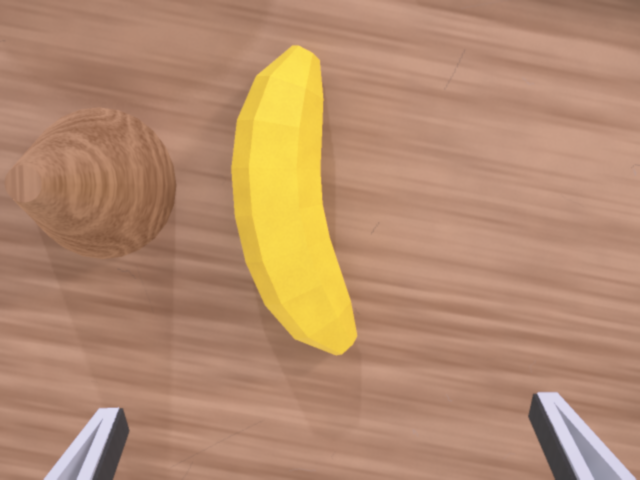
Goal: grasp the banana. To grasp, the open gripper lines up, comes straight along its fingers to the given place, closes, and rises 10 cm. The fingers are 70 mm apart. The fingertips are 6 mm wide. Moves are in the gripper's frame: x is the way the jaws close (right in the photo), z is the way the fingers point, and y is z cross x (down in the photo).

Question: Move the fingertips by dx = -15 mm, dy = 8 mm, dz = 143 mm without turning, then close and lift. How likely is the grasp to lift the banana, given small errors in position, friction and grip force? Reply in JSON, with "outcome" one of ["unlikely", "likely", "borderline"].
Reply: {"outcome": "likely"}
